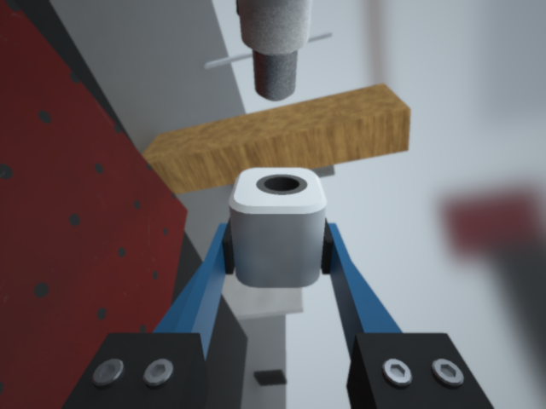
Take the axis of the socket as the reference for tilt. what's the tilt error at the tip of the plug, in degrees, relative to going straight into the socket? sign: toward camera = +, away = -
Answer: -28°
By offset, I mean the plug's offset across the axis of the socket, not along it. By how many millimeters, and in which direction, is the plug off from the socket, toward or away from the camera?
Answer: 1.4 mm toward the camera
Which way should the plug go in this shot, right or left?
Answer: It should go right.
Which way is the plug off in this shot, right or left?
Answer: It's off to the left.
